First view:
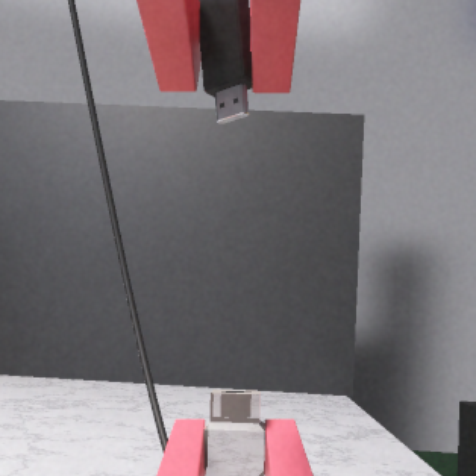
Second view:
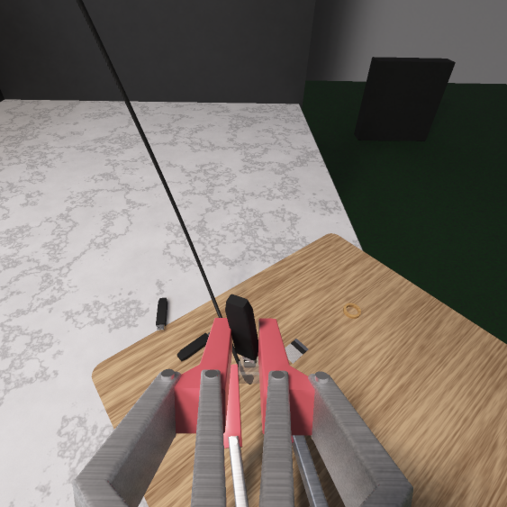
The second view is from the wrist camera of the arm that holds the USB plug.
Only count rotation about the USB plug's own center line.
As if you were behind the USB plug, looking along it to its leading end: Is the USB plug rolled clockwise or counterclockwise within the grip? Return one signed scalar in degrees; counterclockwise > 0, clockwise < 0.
-27.3
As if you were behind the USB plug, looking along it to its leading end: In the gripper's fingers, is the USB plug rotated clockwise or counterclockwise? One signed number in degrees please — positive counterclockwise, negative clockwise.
-27.3
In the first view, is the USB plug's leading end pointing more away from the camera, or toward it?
toward
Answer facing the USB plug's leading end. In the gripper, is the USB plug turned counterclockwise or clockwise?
counterclockwise
